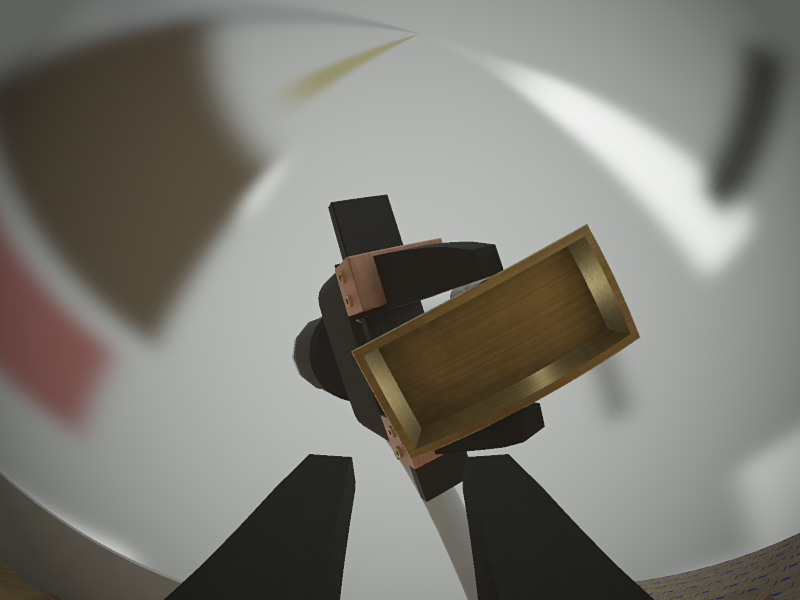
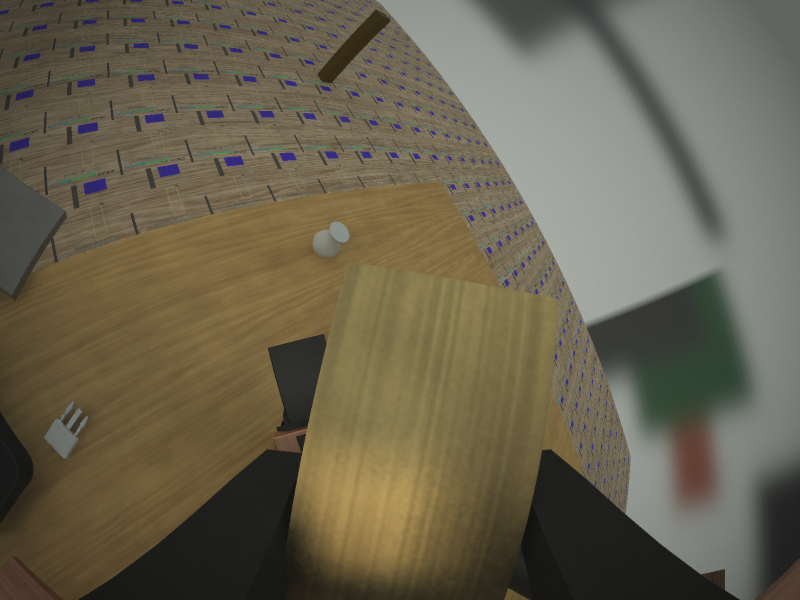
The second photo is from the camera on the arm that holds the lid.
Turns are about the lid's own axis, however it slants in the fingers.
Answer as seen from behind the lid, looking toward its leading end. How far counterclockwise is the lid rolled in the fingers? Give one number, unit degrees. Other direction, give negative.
-11
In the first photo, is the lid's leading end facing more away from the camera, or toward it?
toward
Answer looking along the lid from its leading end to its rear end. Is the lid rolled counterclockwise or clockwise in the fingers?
counterclockwise
